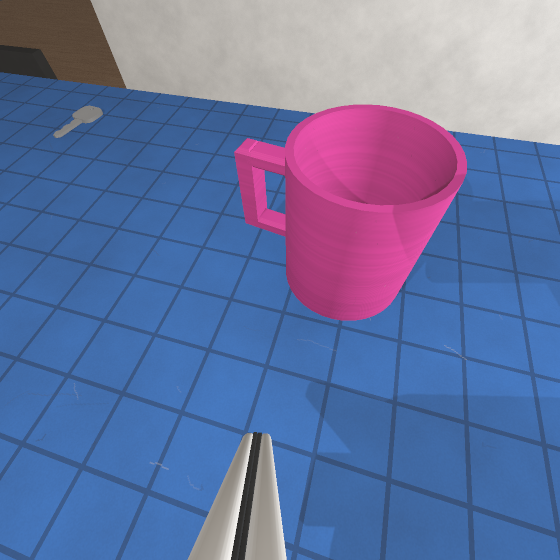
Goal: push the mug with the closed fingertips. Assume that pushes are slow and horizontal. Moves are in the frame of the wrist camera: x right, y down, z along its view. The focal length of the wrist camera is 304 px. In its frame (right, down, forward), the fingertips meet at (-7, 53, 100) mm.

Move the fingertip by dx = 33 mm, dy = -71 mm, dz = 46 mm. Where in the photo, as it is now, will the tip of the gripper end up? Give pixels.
(332, 242)

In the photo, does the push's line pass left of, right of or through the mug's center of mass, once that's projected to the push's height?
Through it

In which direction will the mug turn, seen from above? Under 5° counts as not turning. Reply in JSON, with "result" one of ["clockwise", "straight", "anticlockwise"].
{"result": "straight"}
